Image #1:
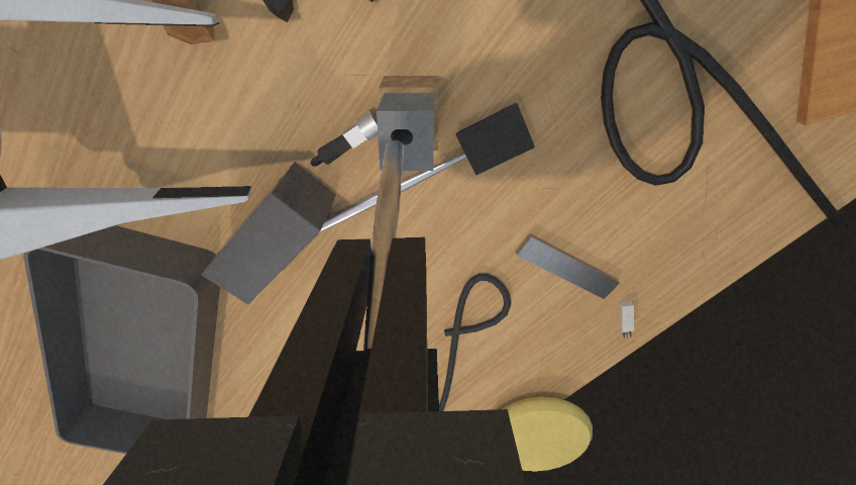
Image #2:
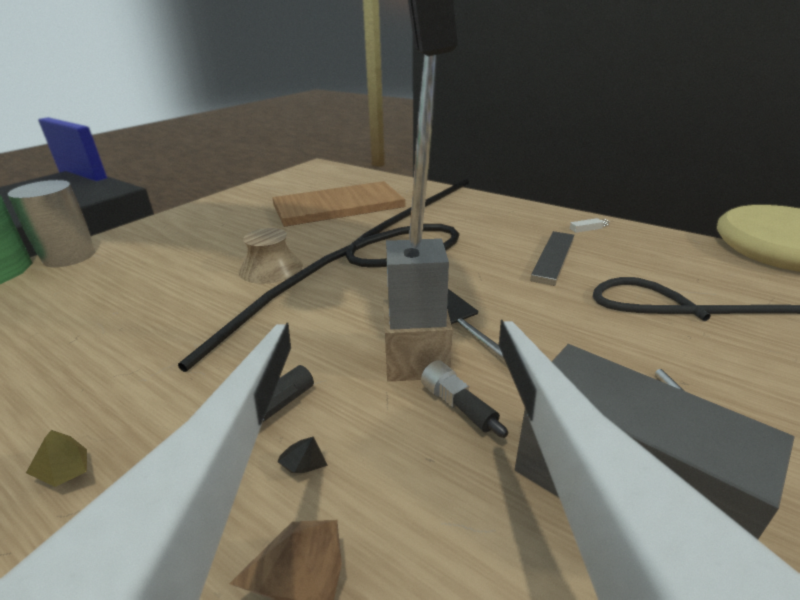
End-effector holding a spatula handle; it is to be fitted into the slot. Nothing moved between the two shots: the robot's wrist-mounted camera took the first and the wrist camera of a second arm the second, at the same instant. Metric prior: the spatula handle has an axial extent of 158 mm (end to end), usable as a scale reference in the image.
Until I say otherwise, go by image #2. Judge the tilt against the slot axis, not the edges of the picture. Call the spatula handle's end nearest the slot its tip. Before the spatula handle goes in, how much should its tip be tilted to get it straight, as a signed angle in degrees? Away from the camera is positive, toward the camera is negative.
+2°
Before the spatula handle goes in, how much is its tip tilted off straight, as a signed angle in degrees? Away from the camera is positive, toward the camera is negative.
-2°
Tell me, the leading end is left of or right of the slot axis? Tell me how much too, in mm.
Right, 2 mm
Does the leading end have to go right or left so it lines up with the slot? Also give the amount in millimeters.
Left, 2 mm
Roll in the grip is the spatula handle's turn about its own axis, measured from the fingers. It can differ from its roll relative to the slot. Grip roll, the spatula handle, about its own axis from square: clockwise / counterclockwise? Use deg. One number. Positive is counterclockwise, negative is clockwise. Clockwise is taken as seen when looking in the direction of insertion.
0
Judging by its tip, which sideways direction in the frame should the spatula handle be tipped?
Right
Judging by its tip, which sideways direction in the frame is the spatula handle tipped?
Left
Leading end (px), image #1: (395, 143)
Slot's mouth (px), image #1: (401, 137)
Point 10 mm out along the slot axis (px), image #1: (400, 144)
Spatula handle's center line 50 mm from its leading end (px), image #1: (388, 200)
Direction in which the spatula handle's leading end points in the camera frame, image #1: [-0.02, -0.59, 0.81]
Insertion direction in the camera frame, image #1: [0.01, -0.52, 0.85]
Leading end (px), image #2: (414, 245)
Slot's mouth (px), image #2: (411, 252)
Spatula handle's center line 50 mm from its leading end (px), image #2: (424, 133)
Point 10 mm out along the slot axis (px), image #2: (411, 233)
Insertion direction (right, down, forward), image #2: [0.02, 0.85, 0.53]
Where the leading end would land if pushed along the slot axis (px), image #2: (414, 255)
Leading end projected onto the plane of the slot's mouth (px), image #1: (395, 140)
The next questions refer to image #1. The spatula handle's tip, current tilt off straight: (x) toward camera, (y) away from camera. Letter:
x
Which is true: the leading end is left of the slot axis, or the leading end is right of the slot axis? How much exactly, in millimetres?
Left, 2 mm
